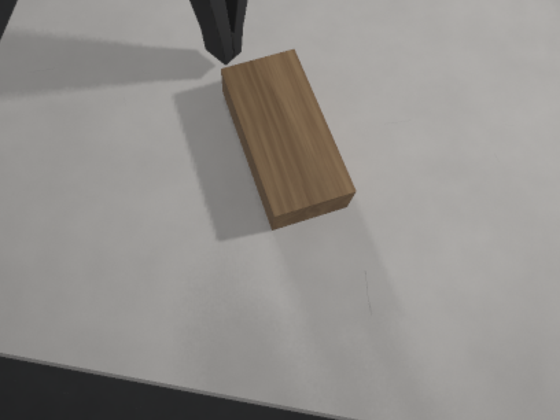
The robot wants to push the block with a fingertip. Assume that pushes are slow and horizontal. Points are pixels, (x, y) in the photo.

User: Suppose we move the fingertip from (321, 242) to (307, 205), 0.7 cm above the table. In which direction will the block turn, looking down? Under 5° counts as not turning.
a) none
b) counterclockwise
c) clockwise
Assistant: a
